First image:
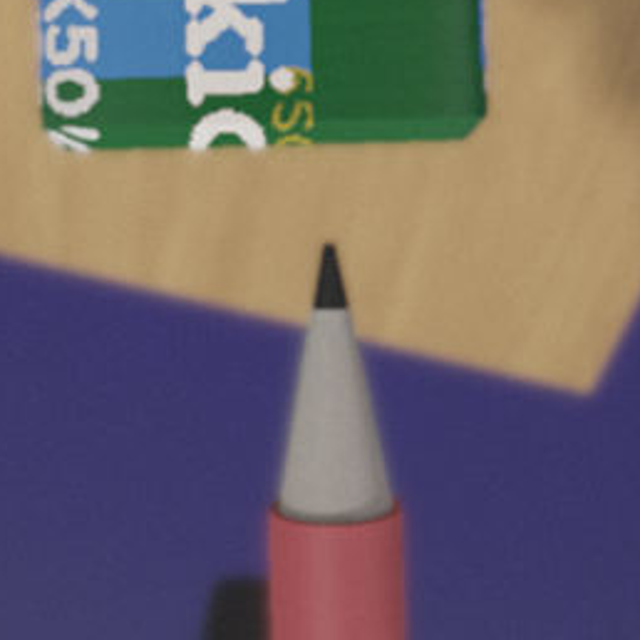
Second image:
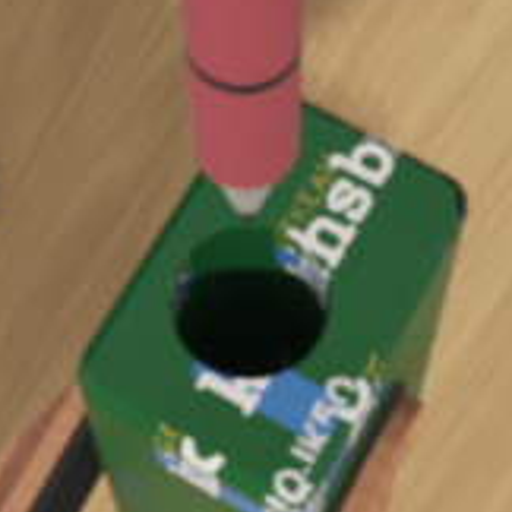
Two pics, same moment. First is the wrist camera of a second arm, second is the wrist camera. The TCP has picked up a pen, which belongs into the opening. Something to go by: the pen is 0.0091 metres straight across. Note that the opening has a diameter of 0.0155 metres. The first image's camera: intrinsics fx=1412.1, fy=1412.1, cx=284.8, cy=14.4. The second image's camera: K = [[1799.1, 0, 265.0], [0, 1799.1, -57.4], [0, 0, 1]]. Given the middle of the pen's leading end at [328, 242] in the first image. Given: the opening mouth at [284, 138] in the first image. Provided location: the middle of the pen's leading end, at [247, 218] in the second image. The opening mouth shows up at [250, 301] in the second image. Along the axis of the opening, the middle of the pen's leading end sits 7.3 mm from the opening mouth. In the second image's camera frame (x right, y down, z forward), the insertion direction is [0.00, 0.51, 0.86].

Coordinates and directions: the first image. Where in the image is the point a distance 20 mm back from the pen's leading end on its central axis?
[336, 538]

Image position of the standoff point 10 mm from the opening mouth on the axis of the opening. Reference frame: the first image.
[288, 292]

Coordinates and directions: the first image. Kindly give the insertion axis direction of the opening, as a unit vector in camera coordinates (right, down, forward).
[-0.03, -1.00, 0.06]

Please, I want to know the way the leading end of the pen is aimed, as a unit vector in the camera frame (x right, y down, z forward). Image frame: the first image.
[-0.02, -1.00, 0.06]

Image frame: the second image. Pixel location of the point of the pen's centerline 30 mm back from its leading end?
[244, 78]

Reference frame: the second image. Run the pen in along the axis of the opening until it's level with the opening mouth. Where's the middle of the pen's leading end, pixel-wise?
[248, 246]

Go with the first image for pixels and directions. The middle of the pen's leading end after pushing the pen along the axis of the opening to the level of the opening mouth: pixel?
[326, 135]

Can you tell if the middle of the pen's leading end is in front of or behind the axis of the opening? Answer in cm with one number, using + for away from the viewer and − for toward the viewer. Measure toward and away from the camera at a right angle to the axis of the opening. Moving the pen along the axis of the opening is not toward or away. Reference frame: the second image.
0.56

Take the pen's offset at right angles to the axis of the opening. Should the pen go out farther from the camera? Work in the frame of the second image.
No
